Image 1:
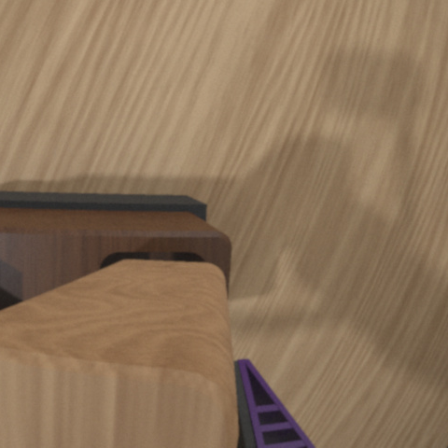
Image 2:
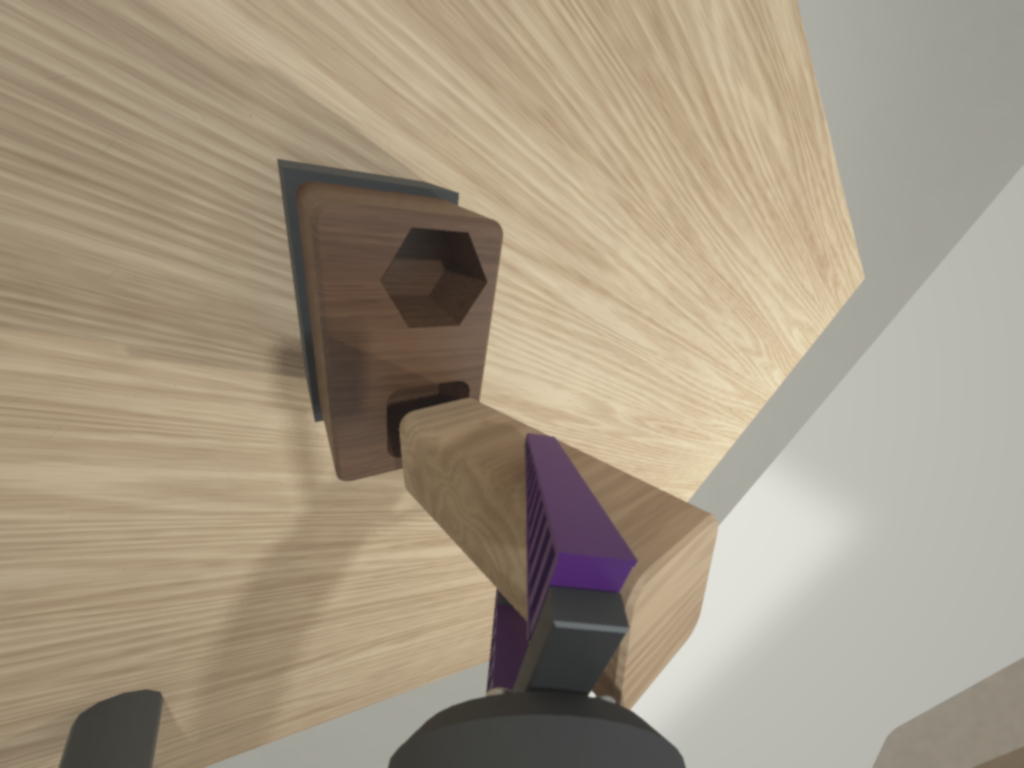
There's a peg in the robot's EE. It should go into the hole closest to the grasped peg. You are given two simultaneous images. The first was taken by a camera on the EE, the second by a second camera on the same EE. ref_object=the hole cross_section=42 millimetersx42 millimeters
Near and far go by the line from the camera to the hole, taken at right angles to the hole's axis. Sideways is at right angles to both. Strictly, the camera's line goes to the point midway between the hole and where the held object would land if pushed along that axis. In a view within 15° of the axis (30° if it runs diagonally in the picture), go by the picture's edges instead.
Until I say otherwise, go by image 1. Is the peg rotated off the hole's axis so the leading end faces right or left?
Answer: Right
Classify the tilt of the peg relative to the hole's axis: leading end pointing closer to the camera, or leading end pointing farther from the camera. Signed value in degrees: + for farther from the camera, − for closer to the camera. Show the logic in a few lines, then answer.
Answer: Leading end at (164, 318)
50 mm back along its center line: (141, 360)
If it were straight, that would be at (192, 385)
The difference has a component of 37.9 px closer to the camera
At about 3.39 px/mm, that's 37.9 / 3.39 = 11.2 mm
Its back end leans asin(11.2 / 50) = 13° that way, so its leading end points farther from the camera
Answer: 13
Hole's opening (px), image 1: (152, 304)
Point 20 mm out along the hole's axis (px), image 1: (159, 322)
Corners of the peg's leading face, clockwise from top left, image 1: (113, 261), (223, 266), (215, 373), (108, 364)
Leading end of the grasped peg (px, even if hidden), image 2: (442, 444)
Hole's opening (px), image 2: (429, 419)
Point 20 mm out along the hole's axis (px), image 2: (443, 444)
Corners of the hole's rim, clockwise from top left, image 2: (386, 390), (471, 378), (463, 443), (386, 460)
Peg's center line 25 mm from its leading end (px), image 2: (471, 465)
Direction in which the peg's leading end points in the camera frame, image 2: [-0.63, -0.24, 0.74]
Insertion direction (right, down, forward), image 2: [-0.50, -0.50, 0.71]
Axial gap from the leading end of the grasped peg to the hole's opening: 17.4 mm
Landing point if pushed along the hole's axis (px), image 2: (430, 423)
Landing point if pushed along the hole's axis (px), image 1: (158, 302)
